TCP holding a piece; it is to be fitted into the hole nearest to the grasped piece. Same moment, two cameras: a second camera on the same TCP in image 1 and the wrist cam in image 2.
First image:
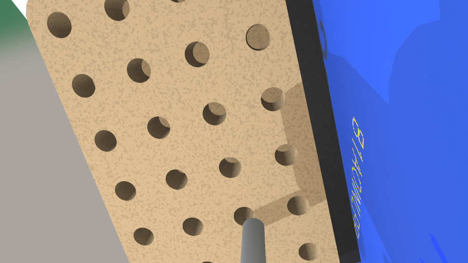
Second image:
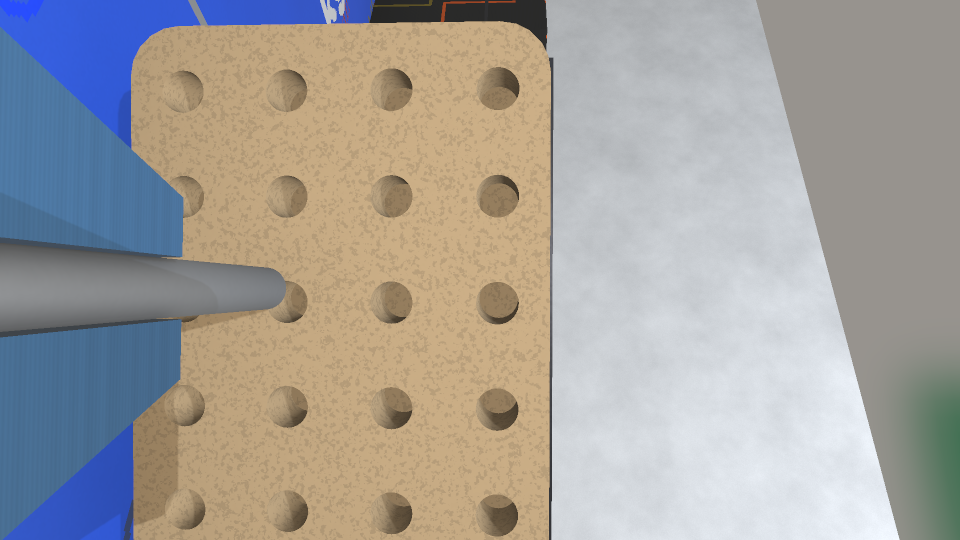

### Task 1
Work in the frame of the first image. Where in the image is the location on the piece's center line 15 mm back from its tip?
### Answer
(253, 261)

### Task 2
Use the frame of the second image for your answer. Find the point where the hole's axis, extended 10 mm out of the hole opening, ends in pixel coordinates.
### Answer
(264, 306)

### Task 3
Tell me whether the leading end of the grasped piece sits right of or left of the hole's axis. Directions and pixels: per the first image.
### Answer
right

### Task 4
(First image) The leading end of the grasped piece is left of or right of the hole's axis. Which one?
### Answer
right

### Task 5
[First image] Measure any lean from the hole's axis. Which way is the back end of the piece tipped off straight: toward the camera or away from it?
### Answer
The back end is tipped away from the camera.

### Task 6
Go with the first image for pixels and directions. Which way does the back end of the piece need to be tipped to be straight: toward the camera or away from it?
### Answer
The back end needs to be tipped toward the camera.

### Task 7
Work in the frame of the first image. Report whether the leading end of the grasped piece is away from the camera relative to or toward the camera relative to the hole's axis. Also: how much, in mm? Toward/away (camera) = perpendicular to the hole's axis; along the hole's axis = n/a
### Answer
away, 1.7 mm

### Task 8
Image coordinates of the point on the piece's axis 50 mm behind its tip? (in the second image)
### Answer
(57, 287)

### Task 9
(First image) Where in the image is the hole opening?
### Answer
(244, 216)

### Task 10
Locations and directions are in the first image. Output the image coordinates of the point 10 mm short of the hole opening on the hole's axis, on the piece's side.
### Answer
(243, 234)

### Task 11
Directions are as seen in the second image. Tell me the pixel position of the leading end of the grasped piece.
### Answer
(265, 288)

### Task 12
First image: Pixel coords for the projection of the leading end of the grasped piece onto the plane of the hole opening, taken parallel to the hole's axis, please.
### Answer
(253, 221)

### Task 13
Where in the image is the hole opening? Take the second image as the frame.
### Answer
(286, 302)

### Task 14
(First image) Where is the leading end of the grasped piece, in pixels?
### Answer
(253, 227)

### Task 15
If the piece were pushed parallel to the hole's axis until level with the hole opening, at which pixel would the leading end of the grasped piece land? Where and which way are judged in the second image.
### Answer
(272, 287)

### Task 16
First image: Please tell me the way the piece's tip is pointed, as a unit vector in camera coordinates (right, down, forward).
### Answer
[0.06, -0.34, 0.94]

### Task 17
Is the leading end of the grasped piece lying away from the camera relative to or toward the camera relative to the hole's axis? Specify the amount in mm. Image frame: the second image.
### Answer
away, 2.0 mm

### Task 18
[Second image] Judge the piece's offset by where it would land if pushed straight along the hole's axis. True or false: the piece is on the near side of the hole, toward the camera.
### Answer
False
